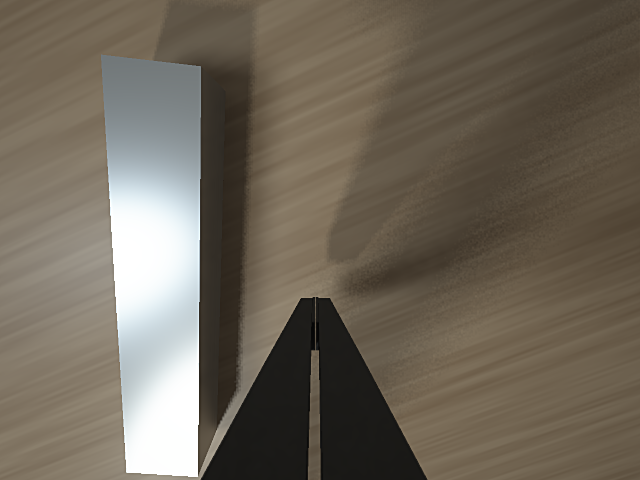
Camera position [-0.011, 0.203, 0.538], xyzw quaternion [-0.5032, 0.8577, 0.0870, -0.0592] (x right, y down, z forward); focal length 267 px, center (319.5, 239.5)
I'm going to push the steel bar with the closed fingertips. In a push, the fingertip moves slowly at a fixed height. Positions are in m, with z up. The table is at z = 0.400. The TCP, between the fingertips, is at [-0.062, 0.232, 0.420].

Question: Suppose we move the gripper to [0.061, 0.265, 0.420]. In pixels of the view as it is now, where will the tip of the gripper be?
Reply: [94, 99]

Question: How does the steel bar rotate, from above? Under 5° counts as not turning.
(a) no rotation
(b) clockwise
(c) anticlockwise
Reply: c
